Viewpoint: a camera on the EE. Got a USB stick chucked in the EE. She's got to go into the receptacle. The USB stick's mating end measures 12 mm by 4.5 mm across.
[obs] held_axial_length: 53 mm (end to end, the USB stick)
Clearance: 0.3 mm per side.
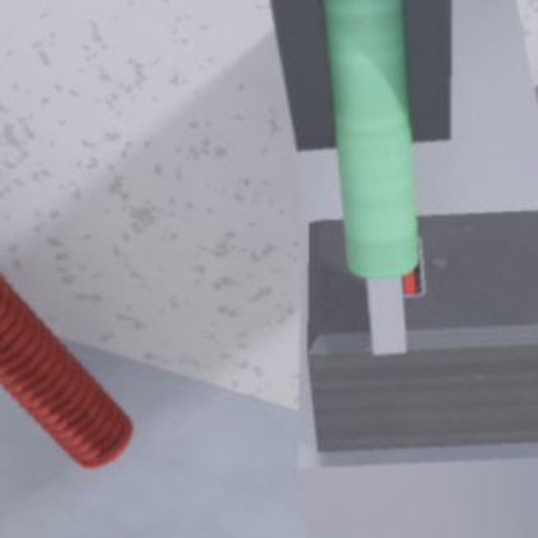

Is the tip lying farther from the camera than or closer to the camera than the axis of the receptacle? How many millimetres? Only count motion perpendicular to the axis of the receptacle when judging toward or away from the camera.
Closer, 15.2 mm
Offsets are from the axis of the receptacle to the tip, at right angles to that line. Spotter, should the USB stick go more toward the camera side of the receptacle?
No
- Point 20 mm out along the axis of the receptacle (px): (399, 151)
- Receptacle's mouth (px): (402, 266)
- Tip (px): (388, 331)
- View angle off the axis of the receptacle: 50°
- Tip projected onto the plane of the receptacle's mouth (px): (389, 338)
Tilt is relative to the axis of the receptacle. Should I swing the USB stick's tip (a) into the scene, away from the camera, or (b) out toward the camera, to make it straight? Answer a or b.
a
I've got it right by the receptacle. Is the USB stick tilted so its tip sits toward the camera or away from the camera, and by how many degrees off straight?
Tip toward the camera, 12°
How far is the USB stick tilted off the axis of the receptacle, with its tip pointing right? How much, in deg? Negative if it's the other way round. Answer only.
2
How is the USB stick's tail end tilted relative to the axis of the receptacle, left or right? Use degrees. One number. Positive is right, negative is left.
-2
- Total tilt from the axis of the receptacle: 12°
